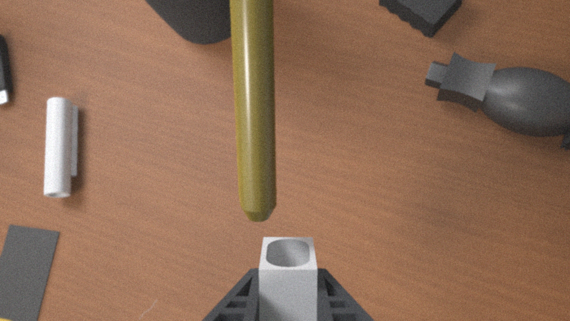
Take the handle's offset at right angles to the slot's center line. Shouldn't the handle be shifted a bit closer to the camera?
Yes
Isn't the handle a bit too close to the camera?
No
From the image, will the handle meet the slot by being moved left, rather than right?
No
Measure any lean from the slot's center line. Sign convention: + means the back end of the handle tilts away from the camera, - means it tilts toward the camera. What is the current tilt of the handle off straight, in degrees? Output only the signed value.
-7
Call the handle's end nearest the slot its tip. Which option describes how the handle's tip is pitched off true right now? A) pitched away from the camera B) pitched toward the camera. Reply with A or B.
A
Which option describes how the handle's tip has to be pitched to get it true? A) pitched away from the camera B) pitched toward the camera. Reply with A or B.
B
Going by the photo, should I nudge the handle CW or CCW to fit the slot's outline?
Nudge it 9° CW.
